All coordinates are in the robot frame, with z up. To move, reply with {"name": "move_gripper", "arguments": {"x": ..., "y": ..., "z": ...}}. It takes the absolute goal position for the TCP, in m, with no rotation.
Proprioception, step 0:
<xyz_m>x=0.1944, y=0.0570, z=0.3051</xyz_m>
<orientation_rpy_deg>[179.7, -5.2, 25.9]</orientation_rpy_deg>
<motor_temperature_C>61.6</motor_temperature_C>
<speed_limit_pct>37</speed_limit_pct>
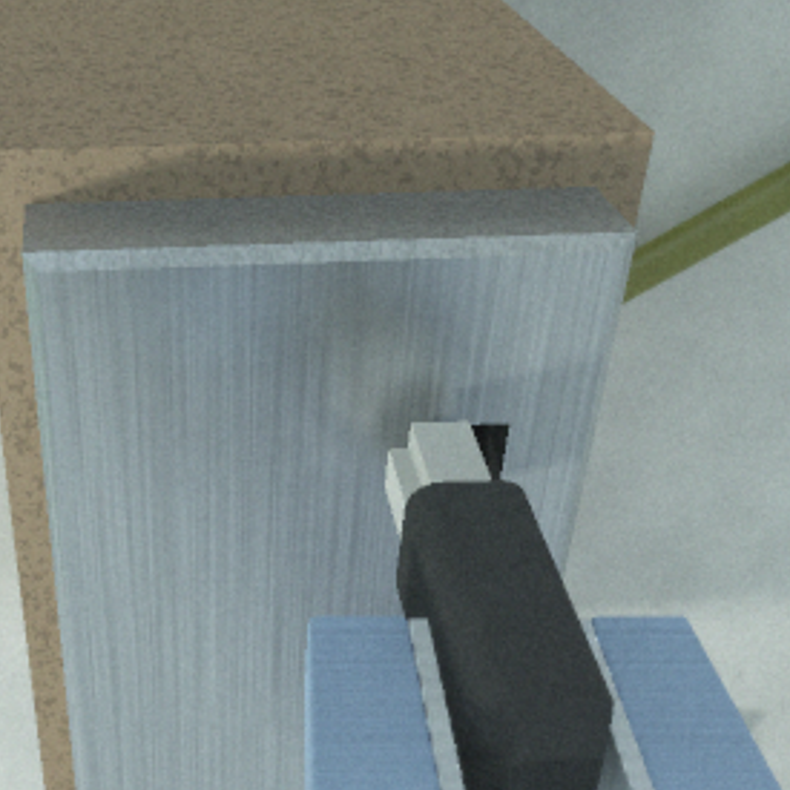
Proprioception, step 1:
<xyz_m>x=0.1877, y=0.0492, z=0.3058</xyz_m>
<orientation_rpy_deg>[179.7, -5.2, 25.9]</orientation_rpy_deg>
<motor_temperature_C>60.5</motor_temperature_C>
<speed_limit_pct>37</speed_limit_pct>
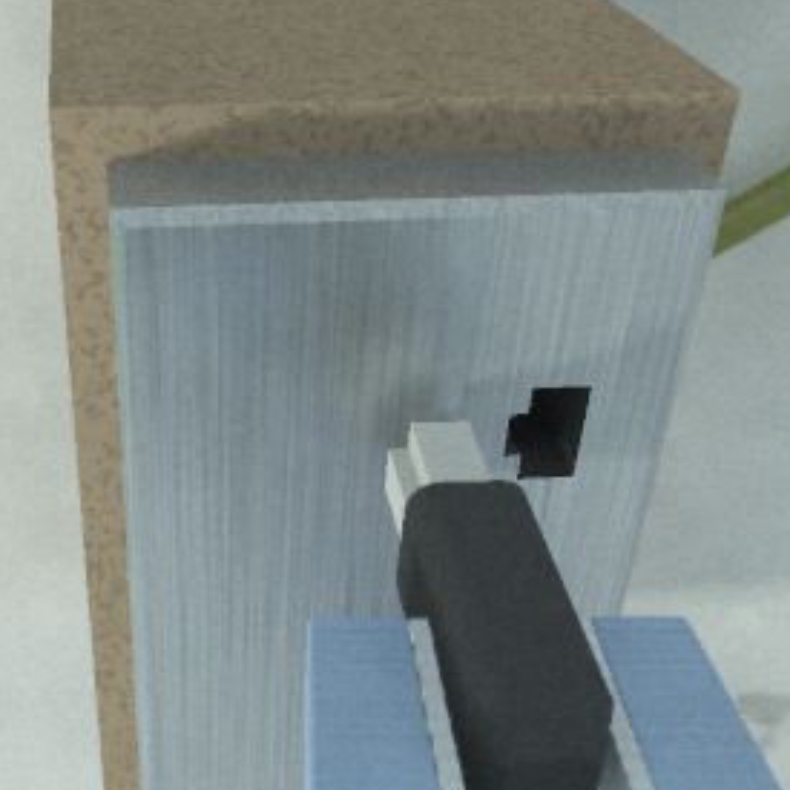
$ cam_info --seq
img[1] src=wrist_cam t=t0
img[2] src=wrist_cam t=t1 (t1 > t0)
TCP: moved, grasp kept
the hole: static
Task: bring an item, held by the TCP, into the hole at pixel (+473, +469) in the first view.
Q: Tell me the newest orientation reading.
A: [179.7, -5.2, 25.9]
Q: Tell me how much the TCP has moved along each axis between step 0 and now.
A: x=-0.0067, y=-0.0078, z=0.0007
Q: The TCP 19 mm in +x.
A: {"name": "move_gripper", "arguments": {"x": 0.2067, "y": 0.0492, "z": 0.3058}}
